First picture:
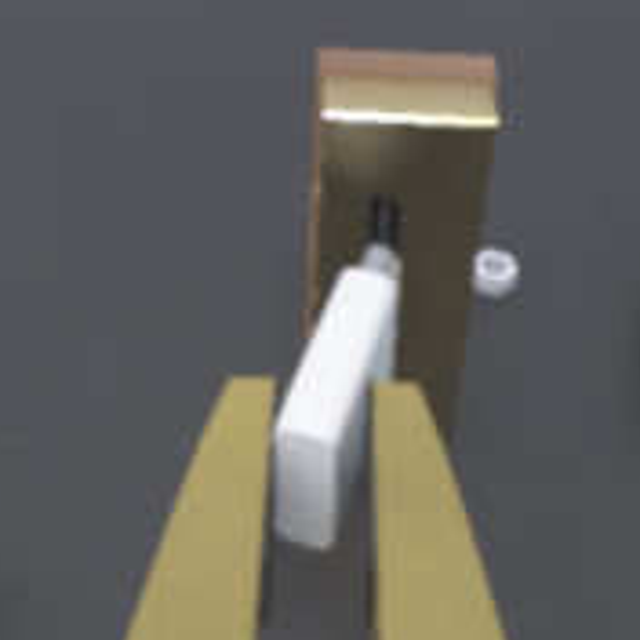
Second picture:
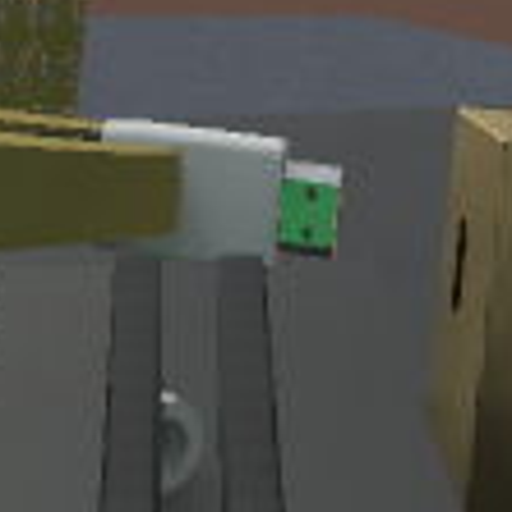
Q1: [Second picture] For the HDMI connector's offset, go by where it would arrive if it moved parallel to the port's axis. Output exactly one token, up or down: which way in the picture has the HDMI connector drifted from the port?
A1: up

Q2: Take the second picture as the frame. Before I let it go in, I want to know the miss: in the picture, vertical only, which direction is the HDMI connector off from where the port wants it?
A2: Up

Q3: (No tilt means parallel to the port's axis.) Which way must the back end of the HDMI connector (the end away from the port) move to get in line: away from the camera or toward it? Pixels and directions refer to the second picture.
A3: Toward it

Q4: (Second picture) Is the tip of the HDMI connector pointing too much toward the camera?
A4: Yes

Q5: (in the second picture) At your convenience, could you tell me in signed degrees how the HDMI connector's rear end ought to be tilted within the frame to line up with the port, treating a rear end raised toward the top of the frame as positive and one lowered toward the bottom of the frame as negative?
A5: -3°
